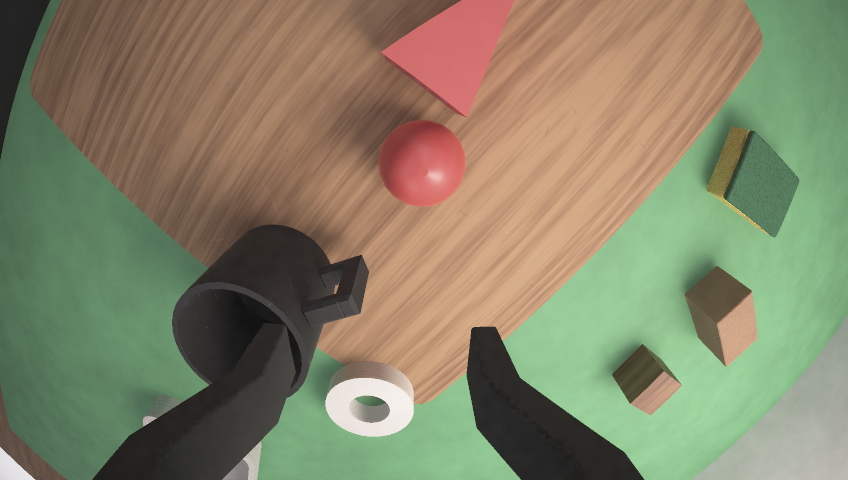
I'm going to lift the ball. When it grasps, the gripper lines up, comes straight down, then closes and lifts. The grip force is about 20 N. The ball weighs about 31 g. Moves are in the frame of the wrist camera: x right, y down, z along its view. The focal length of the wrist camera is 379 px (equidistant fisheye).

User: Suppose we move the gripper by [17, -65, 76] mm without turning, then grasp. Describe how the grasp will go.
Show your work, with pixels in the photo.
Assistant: Open fingertips: [369, 188] and [483, 189]
Their height above the table: 28 mm
Way in: clear.
The fingers overlap it by 18 mm from their tips.
Width at the pads: 43 mm
Once gripped, the pads press on it about 15° from head-on.
Weight: about 31 g
Center of mass: [421, 163], 12 mm horizontally from the middle of where it's gripped
The pads can hold that.
Answer: It's held firmly, and lifts cleanly.
